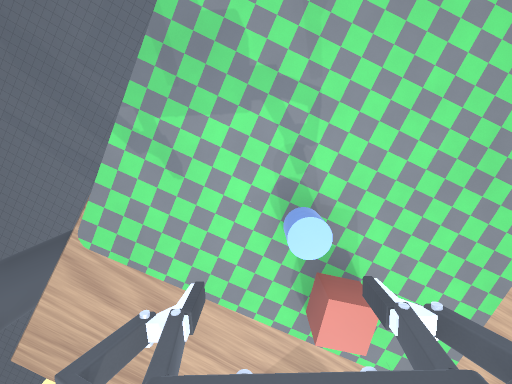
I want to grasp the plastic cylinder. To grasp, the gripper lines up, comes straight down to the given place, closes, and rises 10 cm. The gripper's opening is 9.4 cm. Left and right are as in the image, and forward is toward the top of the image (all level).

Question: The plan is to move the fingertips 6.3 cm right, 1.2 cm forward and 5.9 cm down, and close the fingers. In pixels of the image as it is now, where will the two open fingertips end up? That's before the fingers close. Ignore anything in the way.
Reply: [296, 237] and [411, 233]

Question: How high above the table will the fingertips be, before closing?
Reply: 2.0 cm

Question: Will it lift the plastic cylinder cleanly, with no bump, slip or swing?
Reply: No
